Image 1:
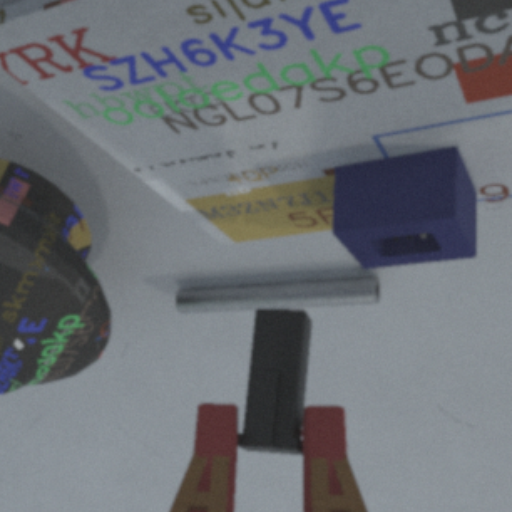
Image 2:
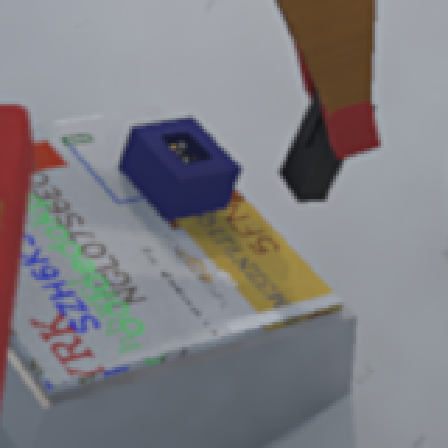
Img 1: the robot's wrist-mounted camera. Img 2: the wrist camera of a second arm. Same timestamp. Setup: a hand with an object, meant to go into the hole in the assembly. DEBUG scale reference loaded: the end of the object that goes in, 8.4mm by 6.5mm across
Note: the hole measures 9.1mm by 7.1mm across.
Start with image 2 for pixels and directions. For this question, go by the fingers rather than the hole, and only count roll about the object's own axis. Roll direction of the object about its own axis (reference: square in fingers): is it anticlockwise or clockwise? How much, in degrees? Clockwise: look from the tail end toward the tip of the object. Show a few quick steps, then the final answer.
Across its tip, its midline runs from (286, 188) to (315, 186)
Square in the fingers, that would run from (284, 185) to (317, 189)
So it's rolled about 14° anticlockwise
Final answer: Anticlockwise, 14°

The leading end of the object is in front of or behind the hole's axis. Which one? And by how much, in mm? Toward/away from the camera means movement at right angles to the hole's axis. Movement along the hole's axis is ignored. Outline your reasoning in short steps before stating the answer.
Image 2: tip at (301, 187), hole at (186, 147)
Image 1: tip at (284, 314), hole at (405, 245)
Let g be the gap along the axis, d the offset away from image 2's camera, and s the offset to the right in image 2
s ≈ 22.5 mm
In image 2 it looks 0.0 mm out along the axis: 0.84 g + 0.54 d - 0.03 s = 0.0
In image 1 it looks -19.2 mm across the axis (right is positive): 0.83 d - 0.56 s = -19.2
Solving: g = 5.9 mm, d = -8.0 mm
Final answer: In front, 8.0 mm

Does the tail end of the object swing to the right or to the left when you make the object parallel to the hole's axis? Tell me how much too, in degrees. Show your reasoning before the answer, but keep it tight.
Tip at (301, 187)
10 mm back along its center line: (320, 145)
If it were straight, that would be at (319, 144)
The difference has a component of 2.1 px to the right
At about 5.64 px/mm, that's 2.1 / 5.64 = 0.4 mm
Its tail end leans asin(0.4 / 10) = 2° that way, so its tip points to the left
Final answer: Left, 2°

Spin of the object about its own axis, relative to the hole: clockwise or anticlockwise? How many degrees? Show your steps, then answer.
Across its tip, its midline runs from (286, 188) to (315, 186)
Matched to the hole, that would run from (288, 190) to (314, 184)
So it's rolled about 10° clockwise
Final answer: Clockwise, 10°
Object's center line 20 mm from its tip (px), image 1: (272, 434)
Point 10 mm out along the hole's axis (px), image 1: (403, 312)
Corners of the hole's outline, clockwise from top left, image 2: (158, 135), (187, 130), (214, 158), (185, 164)
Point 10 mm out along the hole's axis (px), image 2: (201, 104)
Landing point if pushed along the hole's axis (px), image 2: (291, 212)
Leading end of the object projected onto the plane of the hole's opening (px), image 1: (286, 280)
